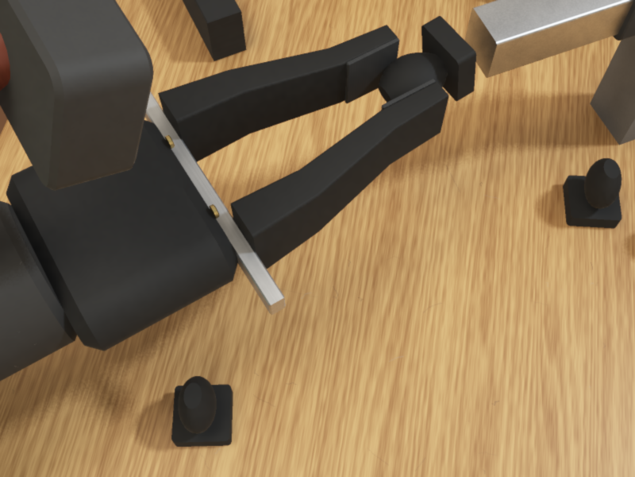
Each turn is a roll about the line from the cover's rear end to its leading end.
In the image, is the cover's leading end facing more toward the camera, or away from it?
Away
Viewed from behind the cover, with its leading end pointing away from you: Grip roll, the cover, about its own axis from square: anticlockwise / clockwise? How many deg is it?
Anticlockwise, 3 deg
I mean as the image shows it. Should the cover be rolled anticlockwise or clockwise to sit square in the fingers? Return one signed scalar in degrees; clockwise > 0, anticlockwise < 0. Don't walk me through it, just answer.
3
